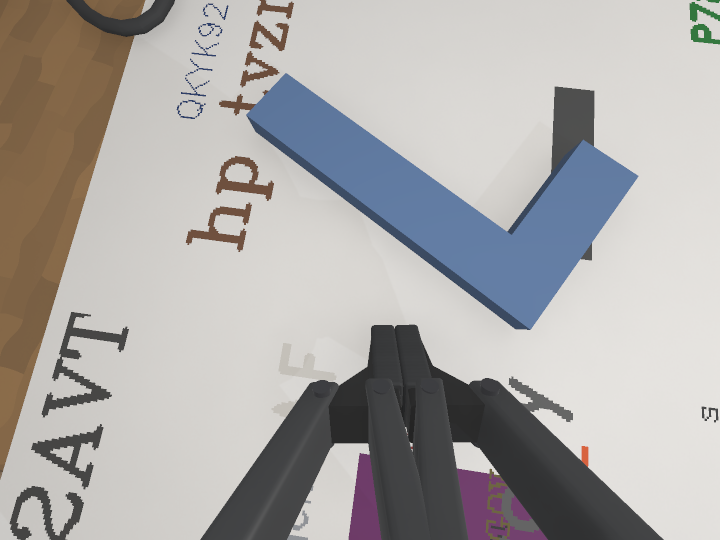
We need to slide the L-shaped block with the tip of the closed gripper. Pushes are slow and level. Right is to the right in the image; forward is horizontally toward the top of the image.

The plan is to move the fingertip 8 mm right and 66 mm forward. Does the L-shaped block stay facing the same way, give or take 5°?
No

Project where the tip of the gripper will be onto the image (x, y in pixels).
[412, 167]

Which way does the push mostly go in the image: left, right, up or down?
up

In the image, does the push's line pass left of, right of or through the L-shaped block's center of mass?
Left of it

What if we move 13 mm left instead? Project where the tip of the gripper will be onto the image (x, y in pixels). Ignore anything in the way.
[355, 344]
